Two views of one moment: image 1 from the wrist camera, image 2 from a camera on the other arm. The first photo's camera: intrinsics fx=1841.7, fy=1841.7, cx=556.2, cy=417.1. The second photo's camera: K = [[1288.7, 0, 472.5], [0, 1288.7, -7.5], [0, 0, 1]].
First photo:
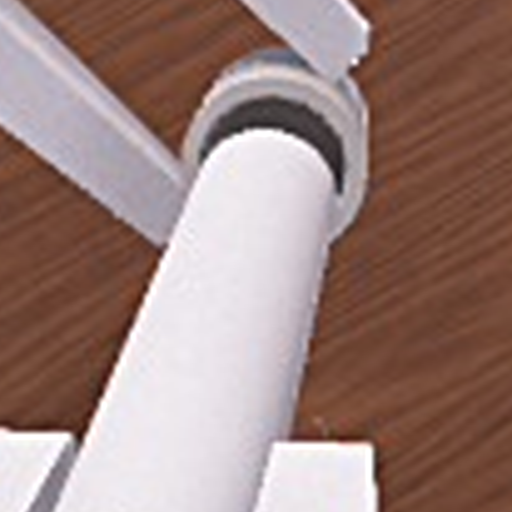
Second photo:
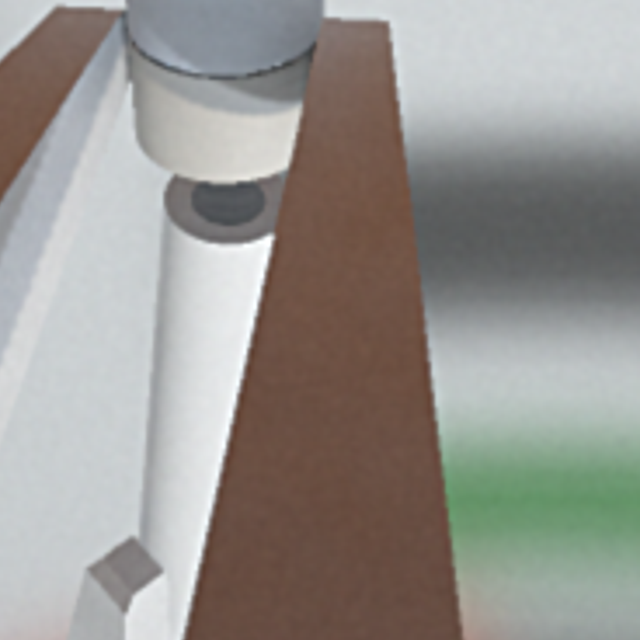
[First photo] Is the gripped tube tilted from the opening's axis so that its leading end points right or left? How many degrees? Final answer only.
right, 2.3°
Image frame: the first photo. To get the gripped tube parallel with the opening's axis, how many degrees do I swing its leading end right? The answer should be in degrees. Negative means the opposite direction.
-2.3
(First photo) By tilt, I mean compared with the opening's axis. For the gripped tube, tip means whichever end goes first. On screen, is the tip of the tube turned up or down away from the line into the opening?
up
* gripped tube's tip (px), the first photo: (267, 197)
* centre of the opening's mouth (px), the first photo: (274, 169)
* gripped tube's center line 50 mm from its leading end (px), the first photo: (207, 386)
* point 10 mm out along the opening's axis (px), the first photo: (268, 188)
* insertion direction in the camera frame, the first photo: [-0.08, -0.34, 0.94]
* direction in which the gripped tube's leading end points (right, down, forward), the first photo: [-0.04, -0.44, 0.90]
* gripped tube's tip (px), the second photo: (228, 199)
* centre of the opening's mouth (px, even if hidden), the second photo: (229, 122)
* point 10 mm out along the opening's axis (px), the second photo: (230, 188)
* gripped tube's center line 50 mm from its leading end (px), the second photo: (199, 451)
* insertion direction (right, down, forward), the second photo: [0.08, -0.85, -0.52]
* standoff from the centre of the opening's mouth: 12.0 mm
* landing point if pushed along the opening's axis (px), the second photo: (226, 120)
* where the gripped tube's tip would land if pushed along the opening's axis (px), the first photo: (274, 174)
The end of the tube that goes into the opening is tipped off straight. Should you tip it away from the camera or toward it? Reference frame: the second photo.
away
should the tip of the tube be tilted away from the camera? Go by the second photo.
yes
